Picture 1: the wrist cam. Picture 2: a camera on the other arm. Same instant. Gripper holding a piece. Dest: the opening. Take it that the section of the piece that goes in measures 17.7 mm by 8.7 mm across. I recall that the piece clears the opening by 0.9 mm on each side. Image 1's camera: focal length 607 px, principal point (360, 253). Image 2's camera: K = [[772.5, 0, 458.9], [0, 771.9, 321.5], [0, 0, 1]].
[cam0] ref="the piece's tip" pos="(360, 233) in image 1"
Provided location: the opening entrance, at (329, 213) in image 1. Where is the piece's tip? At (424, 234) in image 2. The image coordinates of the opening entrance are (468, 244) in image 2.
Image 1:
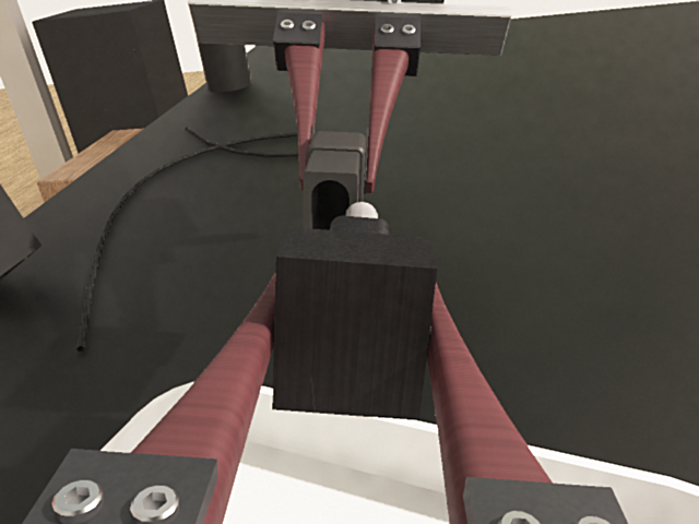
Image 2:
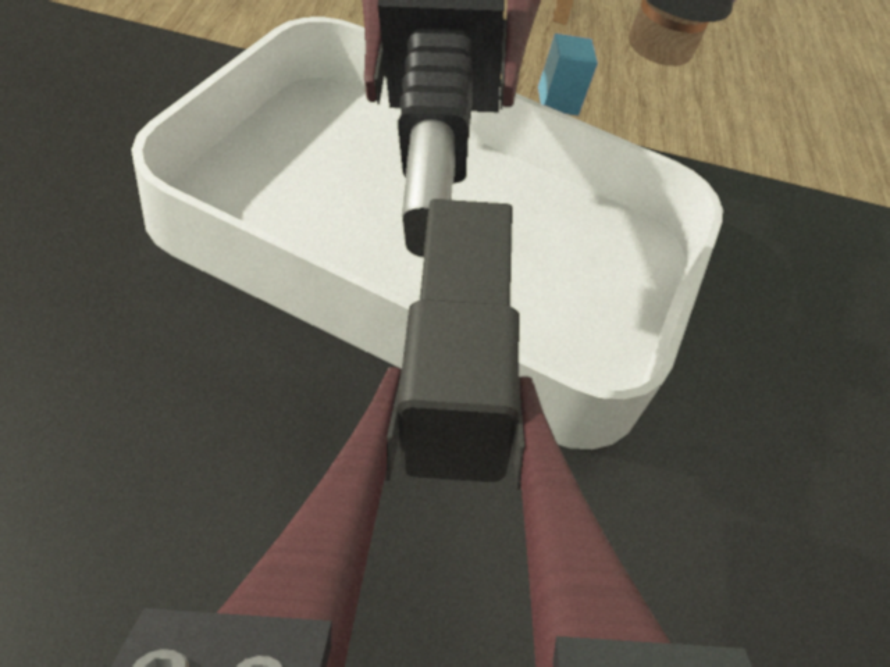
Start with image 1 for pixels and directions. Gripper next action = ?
Swing the piece's tail end 5.2° farther from the camera, pivoting on its tip. Move the piece 8.9 mm left and 2.4 mm closer to the camera. Then push it straight in.
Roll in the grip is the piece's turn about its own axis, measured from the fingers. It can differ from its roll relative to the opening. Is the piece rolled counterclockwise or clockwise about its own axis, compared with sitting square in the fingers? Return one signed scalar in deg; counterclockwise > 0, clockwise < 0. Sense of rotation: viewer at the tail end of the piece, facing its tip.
0.0
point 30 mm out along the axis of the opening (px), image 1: (320, 259)
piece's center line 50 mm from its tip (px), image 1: (353, 309)
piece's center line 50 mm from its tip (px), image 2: (443, 54)
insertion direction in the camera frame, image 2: [-0.06, 0.82, -0.57]
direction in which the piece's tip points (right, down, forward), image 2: [-0.06, 0.87, -0.49]
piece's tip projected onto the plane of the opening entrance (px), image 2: (422, 253)
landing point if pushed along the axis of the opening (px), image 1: (360, 226)
